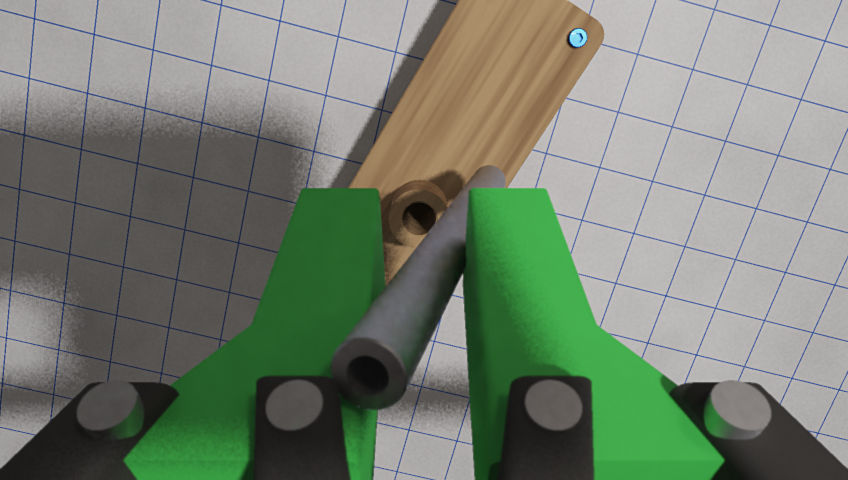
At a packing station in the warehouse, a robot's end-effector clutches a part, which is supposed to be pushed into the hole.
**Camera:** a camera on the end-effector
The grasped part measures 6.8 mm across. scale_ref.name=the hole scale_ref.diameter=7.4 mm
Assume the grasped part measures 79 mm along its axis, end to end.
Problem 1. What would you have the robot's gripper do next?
Tilt the part's tail end 13° to the right and 2° toward the top of the picture, pivoting on its tip. Shift the part 14.2 mm to the left and 9.6 mm toward the bottom of the picture. Then slide it straight in.
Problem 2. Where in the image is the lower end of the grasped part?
[488, 181]
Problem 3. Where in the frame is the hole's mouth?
[419, 219]
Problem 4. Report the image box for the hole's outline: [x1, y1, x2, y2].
[402, 202, 435, 235]
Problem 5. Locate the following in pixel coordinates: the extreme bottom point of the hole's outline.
[419, 235]
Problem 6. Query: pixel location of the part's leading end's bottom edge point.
[488, 198]
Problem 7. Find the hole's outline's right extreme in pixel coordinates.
[435, 219]
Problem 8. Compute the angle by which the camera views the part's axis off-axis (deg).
14°
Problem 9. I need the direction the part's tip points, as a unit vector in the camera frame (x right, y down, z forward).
[0.23, -0.29, 0.93]
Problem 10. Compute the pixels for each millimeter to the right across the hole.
4.6
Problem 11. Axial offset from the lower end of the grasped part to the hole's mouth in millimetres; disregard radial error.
Unclear when looking along the axis: roughly 0 to 12 mm. A look from the side would settle it.
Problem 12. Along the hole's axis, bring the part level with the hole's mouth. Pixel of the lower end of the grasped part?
[485, 175]
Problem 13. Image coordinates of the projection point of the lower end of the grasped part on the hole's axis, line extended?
[418, 227]
